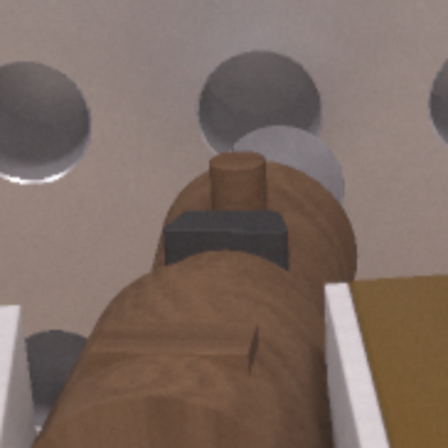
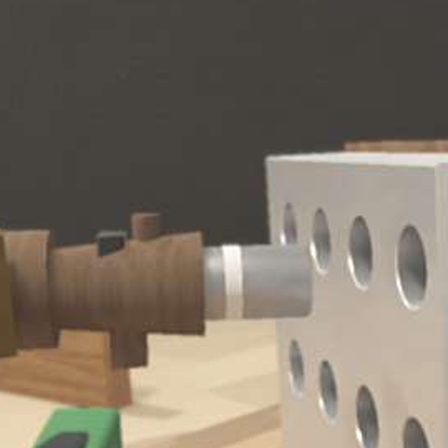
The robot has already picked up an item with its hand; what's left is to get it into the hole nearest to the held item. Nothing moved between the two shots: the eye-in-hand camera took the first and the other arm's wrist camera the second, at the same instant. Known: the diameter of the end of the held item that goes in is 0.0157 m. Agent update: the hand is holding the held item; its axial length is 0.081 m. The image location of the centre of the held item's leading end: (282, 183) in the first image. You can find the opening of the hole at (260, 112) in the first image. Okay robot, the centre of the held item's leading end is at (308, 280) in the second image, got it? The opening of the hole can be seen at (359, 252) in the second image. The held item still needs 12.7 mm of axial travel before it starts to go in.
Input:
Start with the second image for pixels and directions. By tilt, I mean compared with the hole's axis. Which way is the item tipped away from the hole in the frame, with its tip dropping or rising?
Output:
dropping

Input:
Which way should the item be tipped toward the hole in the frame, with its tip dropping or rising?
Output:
rising

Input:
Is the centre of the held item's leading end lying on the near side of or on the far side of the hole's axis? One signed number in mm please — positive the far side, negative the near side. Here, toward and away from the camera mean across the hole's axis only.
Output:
-1.6

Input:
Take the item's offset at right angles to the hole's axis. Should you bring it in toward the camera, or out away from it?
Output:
Out away from it
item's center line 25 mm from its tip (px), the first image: (255, 262)
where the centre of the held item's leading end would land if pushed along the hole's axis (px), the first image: (279, 147)
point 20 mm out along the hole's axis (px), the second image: (271, 259)
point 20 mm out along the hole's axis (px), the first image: (263, 169)

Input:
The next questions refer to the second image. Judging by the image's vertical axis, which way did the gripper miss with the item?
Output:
Down

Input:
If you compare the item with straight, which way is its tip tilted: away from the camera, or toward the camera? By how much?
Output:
Toward the camera, 8 degrees

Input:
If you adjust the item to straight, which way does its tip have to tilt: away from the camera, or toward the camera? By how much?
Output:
Away from the camera, 8 degrees
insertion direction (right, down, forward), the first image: [-0.04, -0.46, 0.89]
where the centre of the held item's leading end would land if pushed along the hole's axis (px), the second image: (364, 275)
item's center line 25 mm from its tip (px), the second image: (191, 284)
